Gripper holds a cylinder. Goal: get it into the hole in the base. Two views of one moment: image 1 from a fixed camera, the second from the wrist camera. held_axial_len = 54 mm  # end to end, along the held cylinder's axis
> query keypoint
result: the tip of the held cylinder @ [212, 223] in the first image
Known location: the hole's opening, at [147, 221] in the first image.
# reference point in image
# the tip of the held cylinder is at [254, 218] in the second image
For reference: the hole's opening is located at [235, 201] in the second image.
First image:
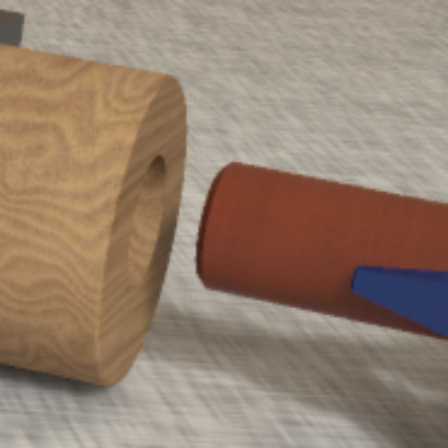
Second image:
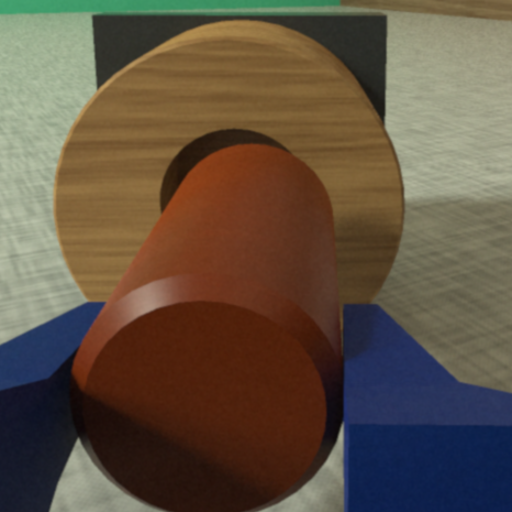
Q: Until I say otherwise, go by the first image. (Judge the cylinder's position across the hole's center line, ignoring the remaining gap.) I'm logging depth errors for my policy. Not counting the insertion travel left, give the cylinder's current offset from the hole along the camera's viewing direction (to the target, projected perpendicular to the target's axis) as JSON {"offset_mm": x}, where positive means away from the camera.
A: {"offset_mm": 3.5}
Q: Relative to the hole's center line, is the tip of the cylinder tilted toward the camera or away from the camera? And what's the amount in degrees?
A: away, 2°
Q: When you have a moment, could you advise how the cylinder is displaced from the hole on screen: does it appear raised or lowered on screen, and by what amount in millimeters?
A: Raised, 2.1 mm
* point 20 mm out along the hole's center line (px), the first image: [243, 240]
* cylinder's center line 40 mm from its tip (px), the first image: [408, 264]
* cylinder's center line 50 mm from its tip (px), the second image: [211, 389]
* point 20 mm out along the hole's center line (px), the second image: [226, 242]
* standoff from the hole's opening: 12.4 mm
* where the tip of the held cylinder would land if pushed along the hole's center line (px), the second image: [257, 195]
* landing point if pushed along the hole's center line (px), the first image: [152, 211]
